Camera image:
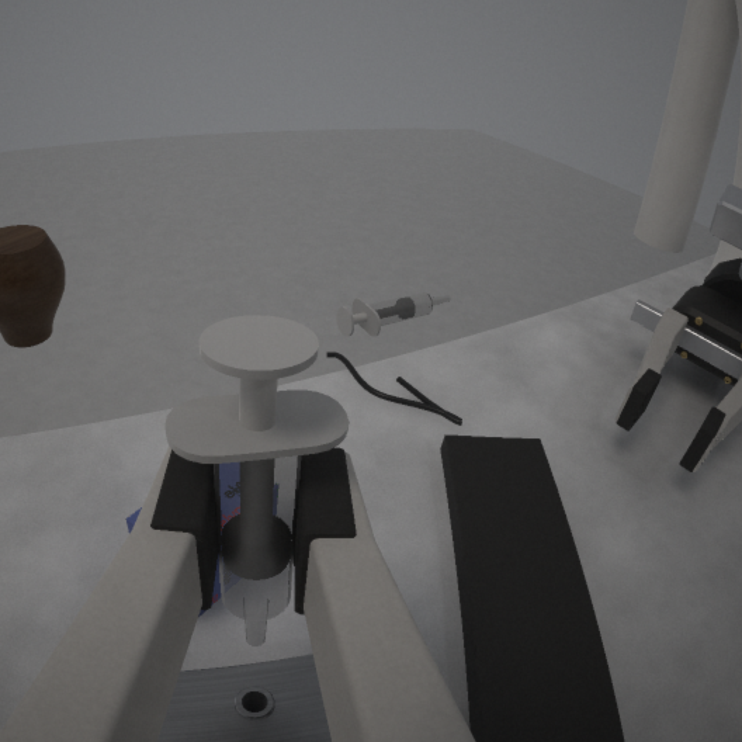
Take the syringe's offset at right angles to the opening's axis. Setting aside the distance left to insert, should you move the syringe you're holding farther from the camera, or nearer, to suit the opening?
Nearer
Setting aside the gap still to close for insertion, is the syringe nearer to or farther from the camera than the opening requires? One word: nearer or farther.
farther
